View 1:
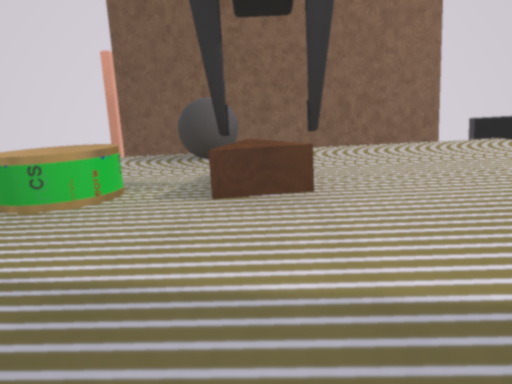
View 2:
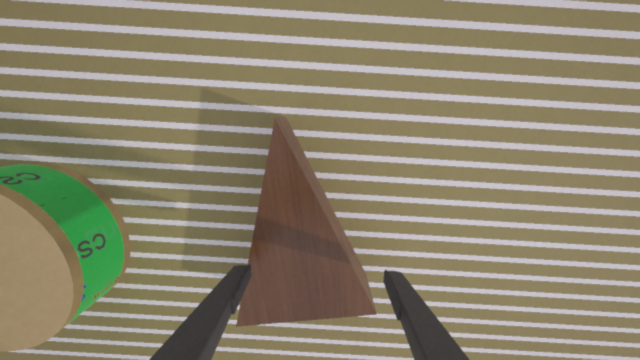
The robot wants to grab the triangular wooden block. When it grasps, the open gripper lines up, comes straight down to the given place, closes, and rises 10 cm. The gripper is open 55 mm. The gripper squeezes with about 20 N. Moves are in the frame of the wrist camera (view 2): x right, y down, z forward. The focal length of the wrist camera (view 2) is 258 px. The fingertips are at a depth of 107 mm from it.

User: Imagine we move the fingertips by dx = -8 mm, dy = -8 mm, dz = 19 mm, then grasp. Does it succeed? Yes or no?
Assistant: Yes

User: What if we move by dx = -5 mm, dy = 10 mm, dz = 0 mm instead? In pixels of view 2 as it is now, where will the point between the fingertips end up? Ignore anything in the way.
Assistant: [305, 295]

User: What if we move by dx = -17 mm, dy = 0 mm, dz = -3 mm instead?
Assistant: [274, 275]

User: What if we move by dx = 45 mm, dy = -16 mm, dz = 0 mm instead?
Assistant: [426, 234]

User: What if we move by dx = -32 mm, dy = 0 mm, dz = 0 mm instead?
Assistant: [240, 272]

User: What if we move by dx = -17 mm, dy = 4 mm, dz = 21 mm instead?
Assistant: [282, 266]

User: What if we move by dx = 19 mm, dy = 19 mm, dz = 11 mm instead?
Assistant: [358, 305]

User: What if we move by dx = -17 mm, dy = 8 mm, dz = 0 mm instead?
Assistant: [277, 292]
